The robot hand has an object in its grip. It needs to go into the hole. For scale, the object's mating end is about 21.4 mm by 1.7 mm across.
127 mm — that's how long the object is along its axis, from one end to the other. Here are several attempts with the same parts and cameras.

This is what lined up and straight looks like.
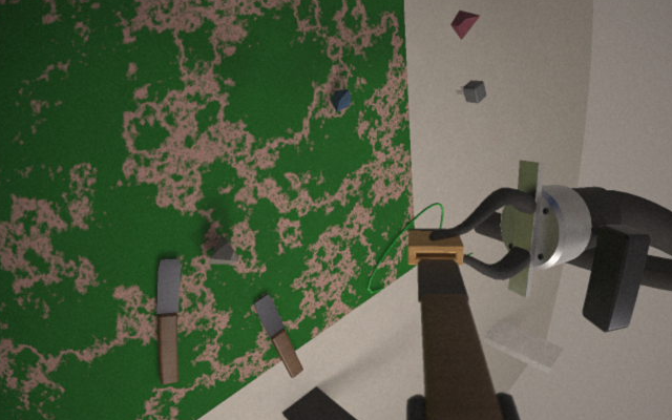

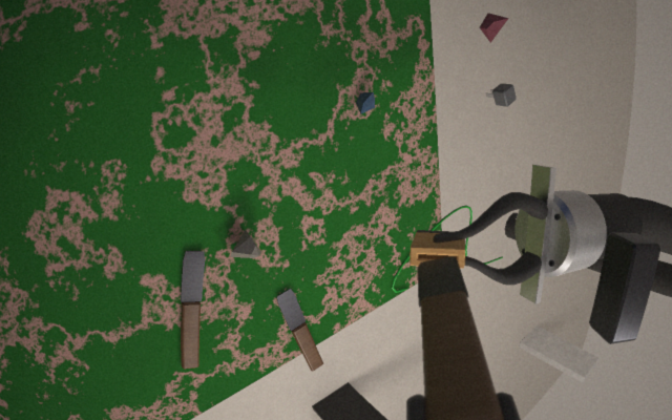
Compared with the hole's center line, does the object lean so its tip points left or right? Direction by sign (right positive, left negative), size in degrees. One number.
-7
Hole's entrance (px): (437, 257)
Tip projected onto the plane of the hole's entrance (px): (437, 254)

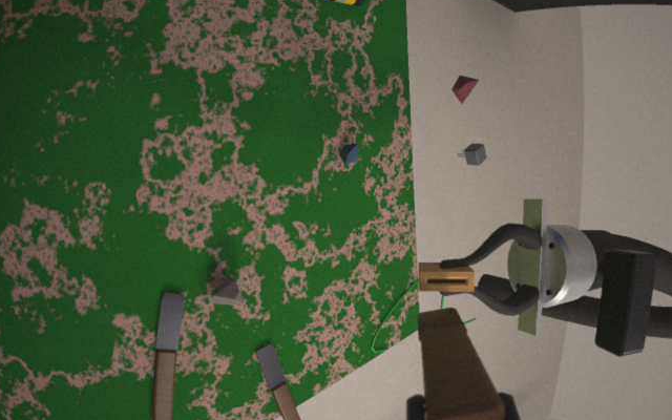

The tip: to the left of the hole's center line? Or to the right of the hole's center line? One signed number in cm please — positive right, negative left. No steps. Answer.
-0.63

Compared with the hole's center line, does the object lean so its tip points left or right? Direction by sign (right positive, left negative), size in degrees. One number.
0

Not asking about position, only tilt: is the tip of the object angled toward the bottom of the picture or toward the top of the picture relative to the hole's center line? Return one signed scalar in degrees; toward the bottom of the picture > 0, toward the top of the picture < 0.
2
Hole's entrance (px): (447, 281)
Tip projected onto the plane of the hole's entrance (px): (435, 309)

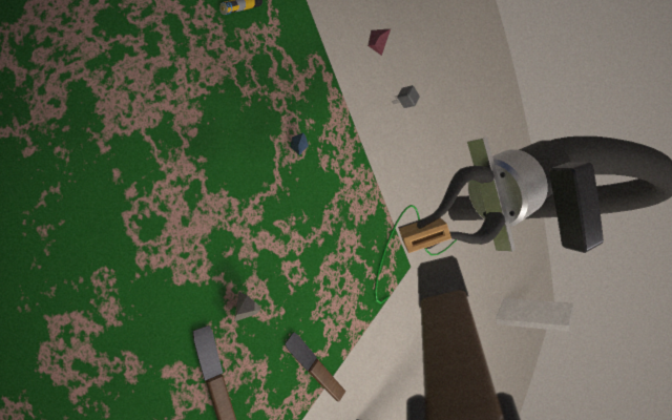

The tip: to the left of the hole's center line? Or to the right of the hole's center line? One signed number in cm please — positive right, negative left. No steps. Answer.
-0.45

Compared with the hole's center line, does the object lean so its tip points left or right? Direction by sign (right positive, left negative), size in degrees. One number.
8

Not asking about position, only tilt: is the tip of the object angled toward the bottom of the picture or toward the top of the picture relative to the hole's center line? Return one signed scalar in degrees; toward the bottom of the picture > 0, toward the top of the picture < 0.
-3
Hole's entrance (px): (427, 238)
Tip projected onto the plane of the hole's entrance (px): (421, 237)

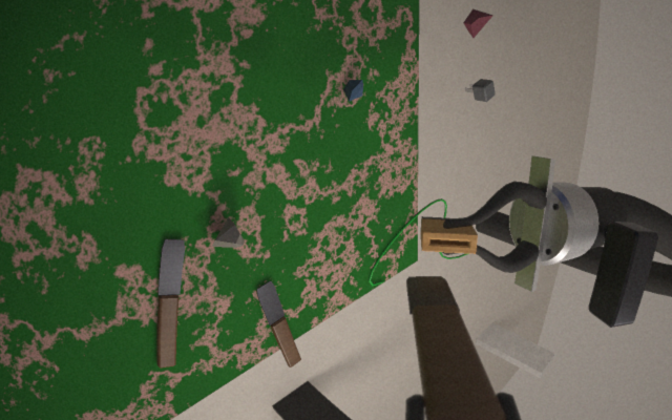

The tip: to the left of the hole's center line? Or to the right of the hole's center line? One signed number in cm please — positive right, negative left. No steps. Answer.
-1.70

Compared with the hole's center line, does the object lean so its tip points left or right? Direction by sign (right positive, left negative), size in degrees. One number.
-4

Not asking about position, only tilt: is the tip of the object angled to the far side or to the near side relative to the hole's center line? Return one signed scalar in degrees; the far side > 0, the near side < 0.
4
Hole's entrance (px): (449, 243)
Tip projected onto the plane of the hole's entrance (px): (424, 270)

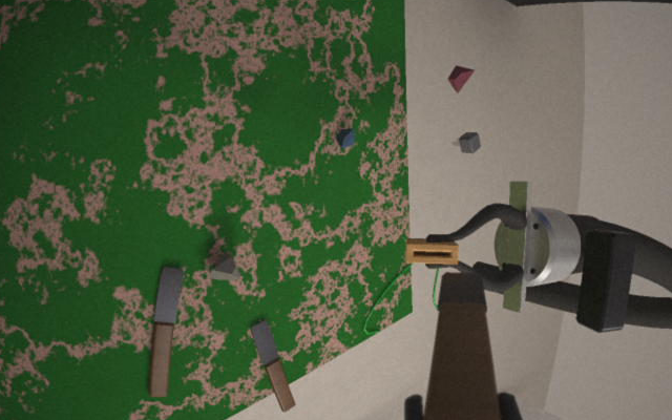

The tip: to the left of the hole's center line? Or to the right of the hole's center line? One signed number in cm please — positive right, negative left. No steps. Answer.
1.53

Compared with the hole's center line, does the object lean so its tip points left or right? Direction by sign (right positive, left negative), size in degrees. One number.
7

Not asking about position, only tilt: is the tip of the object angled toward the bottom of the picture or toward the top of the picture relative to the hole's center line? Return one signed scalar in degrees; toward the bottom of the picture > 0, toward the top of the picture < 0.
-8
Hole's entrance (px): (432, 253)
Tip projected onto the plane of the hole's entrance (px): (457, 267)

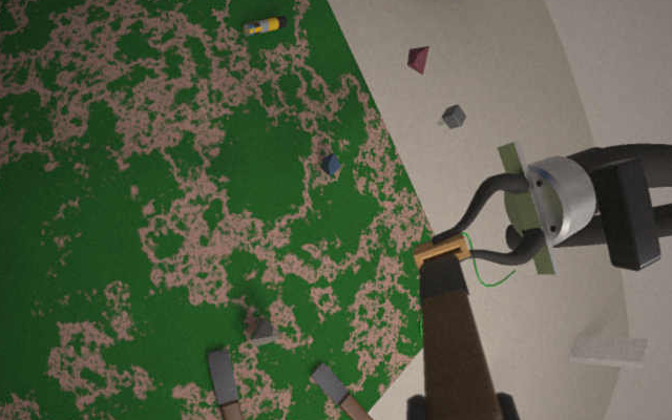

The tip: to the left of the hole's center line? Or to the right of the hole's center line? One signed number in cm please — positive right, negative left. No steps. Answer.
-0.21

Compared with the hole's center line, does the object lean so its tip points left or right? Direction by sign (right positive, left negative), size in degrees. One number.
-3

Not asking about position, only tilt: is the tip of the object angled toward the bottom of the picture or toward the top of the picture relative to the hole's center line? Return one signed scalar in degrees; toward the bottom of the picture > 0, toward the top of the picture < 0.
-9
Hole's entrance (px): (441, 255)
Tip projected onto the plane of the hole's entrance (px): (438, 255)
